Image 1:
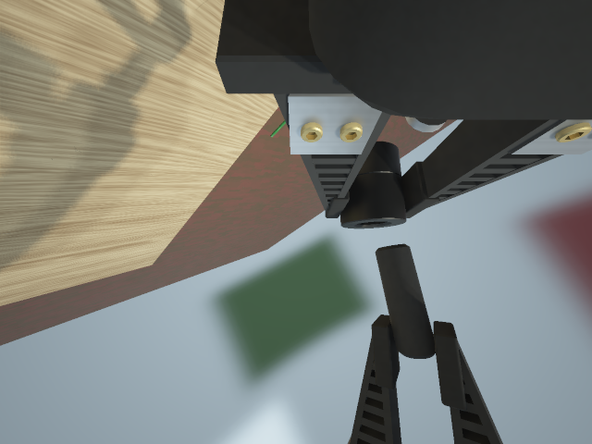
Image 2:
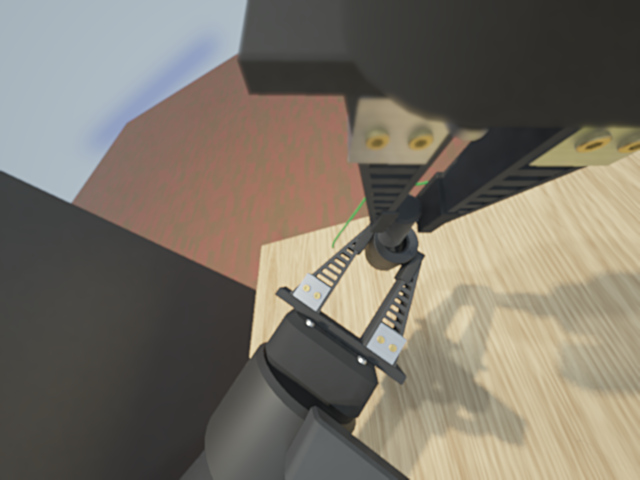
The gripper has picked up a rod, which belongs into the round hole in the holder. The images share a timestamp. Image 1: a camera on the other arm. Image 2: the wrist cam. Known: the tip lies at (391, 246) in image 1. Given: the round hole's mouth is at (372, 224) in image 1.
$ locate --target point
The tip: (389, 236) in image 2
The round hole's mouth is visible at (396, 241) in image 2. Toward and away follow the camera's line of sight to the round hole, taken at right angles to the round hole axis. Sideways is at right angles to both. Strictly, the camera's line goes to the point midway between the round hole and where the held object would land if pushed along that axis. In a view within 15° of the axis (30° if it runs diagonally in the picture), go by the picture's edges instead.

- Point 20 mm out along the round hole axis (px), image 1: (376, 270)
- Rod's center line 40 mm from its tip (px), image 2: (405, 207)
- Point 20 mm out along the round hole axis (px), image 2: (408, 230)
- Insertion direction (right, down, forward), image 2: [0.00, 0.28, 0.96]
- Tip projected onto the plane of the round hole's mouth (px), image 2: (385, 240)
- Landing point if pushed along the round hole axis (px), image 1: (388, 222)

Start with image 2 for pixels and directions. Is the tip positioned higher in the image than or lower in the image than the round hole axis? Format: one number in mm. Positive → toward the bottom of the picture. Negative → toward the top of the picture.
-0.1

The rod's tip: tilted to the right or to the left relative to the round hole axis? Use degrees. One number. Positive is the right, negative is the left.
7.8

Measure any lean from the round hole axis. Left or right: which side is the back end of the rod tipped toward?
Left
